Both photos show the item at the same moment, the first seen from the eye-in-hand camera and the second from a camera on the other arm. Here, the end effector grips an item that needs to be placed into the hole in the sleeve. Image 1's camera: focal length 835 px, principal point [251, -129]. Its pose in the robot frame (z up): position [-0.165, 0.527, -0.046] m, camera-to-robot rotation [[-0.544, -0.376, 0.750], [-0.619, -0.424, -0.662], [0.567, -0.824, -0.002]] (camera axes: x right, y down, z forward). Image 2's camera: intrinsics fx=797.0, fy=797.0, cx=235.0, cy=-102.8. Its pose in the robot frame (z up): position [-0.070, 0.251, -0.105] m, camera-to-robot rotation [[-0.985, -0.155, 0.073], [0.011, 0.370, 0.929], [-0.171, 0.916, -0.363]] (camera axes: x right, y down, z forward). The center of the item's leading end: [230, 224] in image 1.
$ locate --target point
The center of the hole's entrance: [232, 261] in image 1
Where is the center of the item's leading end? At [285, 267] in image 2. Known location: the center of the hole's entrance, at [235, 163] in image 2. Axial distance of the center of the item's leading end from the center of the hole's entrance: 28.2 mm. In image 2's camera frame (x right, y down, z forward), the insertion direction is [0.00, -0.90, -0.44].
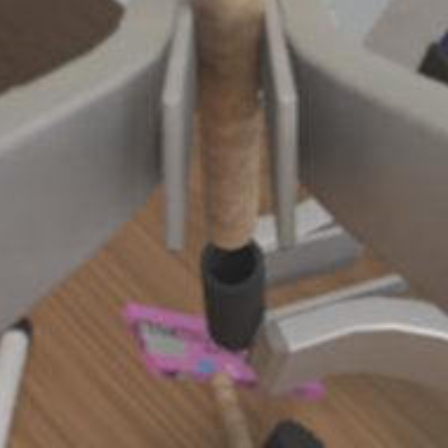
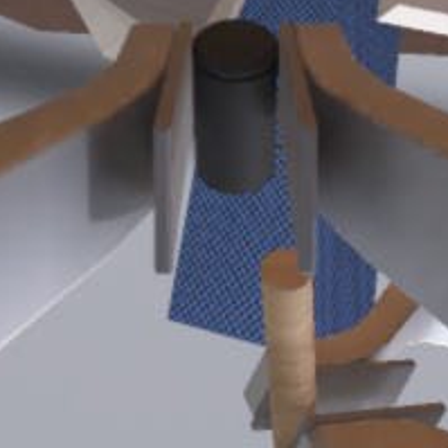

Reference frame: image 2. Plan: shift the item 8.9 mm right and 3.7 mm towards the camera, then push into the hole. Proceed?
No. That move goes the wrong way. Tilt the item's rear end 4 degrees left, pivoting on its tip. Shift the item 8.9 mm left and 3.7 mm towards the camera. Then slide it straight in.
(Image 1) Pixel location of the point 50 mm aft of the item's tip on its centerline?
[228, 27]
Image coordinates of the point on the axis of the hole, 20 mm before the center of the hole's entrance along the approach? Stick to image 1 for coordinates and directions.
[227, 202]
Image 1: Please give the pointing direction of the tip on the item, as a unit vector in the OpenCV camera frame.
[-0.01, 0.79, 0.62]
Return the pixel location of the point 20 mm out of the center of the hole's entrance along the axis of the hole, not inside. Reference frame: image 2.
[235, 250]
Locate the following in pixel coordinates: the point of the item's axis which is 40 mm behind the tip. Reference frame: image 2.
[293, 406]
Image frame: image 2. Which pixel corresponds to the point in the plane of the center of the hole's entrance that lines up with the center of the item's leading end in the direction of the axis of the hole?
[290, 148]
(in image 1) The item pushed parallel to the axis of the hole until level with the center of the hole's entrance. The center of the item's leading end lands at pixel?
[235, 309]
